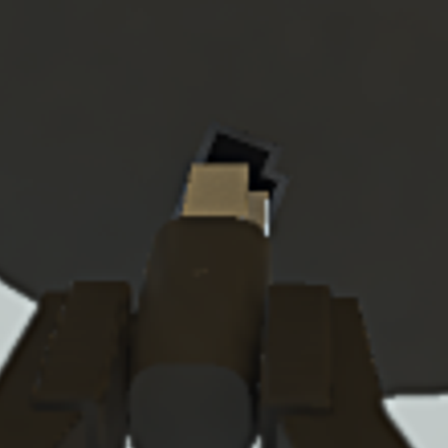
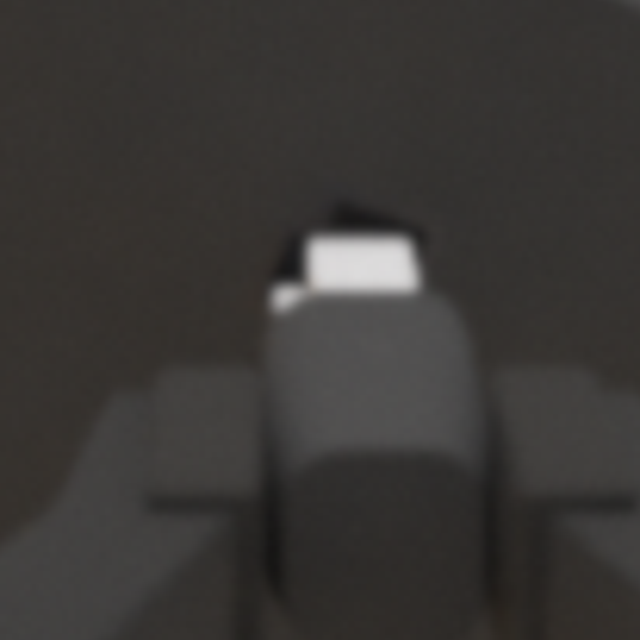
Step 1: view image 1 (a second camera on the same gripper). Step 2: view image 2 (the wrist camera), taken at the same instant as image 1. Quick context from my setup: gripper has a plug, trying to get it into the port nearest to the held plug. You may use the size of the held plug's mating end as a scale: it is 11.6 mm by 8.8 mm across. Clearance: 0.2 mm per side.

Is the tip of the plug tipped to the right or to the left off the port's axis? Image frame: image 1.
left

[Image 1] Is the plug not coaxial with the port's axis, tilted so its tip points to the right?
no

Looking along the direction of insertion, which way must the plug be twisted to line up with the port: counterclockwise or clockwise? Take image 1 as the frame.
clockwise

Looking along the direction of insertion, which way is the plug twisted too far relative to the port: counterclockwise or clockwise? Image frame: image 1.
counterclockwise
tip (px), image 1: (221,210)
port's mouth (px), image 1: (226,183)
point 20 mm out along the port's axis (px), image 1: (208,259)
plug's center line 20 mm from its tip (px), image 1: (208,296)
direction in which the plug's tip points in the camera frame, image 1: [0.05, -0.28, 0.96]
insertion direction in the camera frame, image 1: [0.09, -0.27, 0.96]
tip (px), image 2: (357,323)
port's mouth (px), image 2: (352,292)
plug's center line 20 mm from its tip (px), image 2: (368,417)
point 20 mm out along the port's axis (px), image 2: (373,384)
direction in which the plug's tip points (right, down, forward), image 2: [0.00, -0.25, 0.97]
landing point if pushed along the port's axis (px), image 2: (350,291)
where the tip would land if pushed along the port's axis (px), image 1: (227,184)
